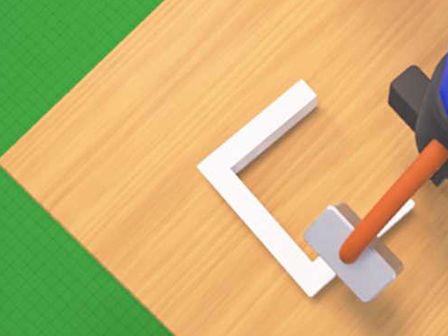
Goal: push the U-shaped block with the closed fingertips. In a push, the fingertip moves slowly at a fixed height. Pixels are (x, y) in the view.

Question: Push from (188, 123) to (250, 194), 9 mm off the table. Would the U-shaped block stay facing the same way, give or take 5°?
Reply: No
